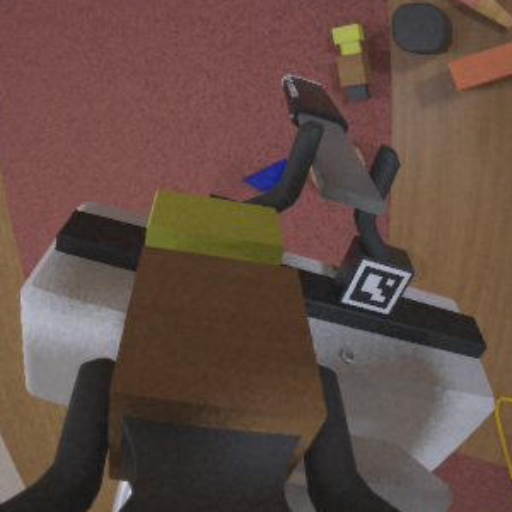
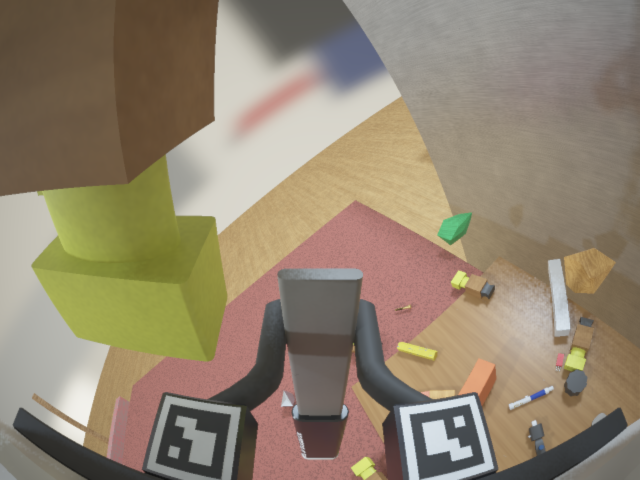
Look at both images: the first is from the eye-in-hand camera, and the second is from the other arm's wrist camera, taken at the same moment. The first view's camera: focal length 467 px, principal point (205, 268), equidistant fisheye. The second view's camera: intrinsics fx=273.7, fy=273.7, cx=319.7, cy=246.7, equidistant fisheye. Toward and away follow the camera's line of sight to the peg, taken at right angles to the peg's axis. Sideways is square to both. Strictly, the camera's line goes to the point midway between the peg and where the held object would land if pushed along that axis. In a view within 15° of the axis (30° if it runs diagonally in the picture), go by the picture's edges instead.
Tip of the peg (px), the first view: (353, 200)
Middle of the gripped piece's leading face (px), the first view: (212, 224)
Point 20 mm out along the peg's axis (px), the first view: (372, 247)
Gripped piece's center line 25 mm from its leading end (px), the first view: (210, 299)
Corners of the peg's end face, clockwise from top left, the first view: (323, 183), (388, 204), (382, 216), (318, 196)
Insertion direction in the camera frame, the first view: [0.11, -0.54, 0.84]
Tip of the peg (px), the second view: (320, 273)
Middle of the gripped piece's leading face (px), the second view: (147, 317)
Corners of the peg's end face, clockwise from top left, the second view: (278, 268), (361, 268), (363, 279), (276, 279)
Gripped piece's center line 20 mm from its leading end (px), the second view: (103, 205)
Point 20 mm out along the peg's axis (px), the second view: (320, 164)
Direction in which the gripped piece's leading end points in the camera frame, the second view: [-0.10, 0.81, 0.58]
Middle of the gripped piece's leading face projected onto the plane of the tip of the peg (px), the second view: (151, 324)
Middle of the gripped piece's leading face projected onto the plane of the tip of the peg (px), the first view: (212, 221)
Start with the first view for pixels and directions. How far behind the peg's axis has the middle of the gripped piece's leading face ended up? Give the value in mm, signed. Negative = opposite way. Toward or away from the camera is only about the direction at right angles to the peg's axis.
2.3
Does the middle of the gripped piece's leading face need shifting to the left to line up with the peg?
No
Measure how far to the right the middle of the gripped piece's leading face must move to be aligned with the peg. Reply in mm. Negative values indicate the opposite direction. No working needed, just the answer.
30.7
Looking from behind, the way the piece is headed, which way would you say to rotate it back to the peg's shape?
Clockwise.
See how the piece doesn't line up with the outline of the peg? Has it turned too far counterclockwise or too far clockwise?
counterclockwise
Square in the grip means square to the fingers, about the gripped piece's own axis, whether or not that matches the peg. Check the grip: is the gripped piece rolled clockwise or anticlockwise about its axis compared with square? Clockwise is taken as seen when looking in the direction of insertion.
Clockwise
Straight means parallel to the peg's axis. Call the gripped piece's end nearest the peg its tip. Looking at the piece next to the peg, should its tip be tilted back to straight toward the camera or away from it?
Its tip should be tilted back away from the camera.
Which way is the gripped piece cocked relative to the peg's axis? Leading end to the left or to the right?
Left
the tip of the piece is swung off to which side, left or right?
left
